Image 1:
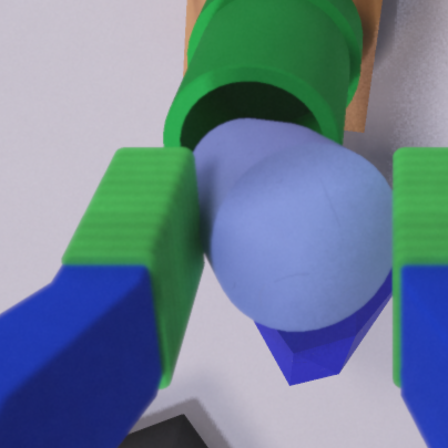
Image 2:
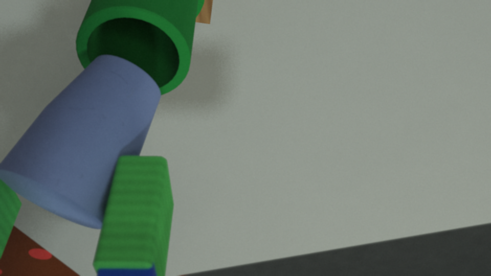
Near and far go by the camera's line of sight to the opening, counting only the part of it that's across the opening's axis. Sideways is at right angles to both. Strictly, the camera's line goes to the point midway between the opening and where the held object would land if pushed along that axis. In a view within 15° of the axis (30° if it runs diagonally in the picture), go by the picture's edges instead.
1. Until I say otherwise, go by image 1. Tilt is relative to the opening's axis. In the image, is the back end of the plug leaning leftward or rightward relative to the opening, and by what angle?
Rightward, 17°

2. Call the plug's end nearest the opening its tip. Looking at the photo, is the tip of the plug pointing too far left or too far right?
It's pointing too far left.

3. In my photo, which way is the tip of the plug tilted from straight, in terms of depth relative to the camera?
Away from the camera

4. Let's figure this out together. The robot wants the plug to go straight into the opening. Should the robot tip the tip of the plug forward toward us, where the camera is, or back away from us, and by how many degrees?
Forward toward us, 19 degrees.
